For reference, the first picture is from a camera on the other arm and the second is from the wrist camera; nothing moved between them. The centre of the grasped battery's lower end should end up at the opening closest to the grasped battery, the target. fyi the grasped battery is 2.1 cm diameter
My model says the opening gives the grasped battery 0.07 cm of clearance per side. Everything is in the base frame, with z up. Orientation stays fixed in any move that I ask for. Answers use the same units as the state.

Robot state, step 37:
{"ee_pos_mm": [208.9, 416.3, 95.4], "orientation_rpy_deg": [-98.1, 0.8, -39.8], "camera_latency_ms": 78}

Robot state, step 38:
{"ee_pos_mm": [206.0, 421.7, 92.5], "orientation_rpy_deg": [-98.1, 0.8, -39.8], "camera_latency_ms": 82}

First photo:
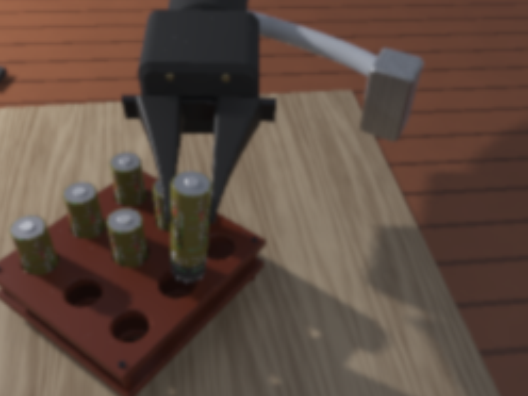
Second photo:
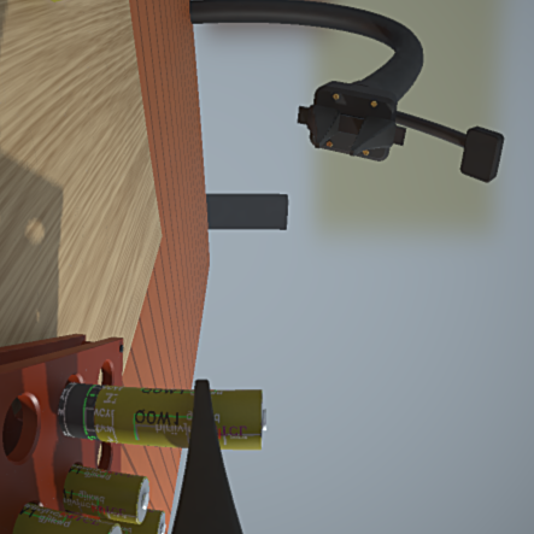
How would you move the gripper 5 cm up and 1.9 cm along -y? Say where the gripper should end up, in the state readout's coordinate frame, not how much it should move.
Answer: [206.0, 402.7, 142.5]
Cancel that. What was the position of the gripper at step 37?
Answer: [208.9, 416.3, 95.4]
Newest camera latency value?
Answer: 82 ms
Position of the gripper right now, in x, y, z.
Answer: [206.0, 421.7, 92.5]
